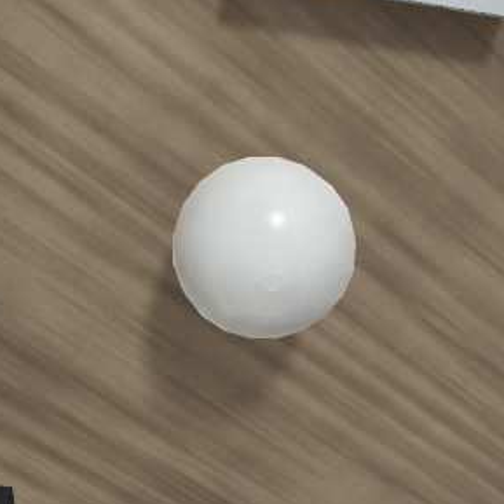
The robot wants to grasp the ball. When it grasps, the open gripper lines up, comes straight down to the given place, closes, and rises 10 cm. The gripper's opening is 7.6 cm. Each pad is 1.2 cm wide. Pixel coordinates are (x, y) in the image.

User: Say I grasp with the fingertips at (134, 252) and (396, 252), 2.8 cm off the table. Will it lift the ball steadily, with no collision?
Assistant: Yes
